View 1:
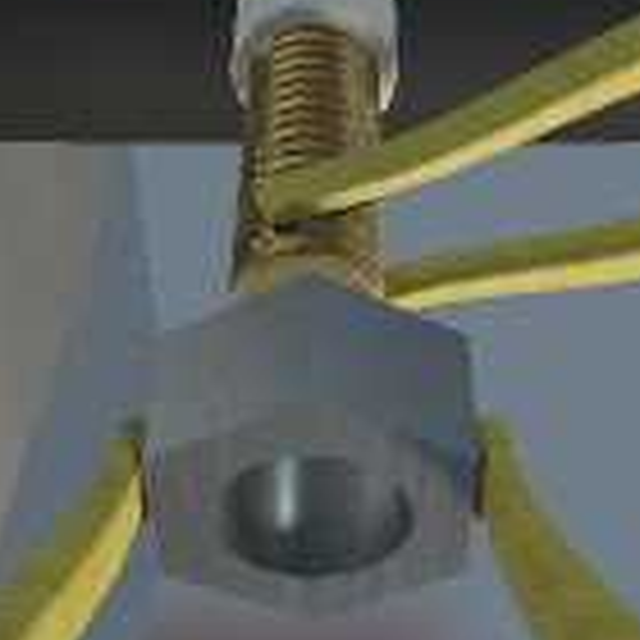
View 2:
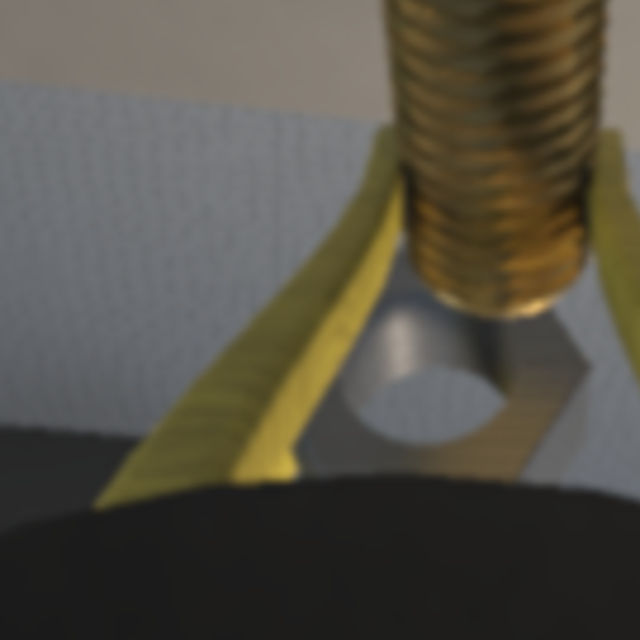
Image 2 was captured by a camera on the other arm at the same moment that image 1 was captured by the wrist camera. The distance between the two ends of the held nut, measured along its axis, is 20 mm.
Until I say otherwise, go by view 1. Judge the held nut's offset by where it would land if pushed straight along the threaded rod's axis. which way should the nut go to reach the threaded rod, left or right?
left

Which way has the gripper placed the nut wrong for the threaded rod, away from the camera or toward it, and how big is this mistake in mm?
Toward the camera, 9.9 mm.

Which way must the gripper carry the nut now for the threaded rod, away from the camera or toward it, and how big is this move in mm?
Away from the camera, 9.9 mm.
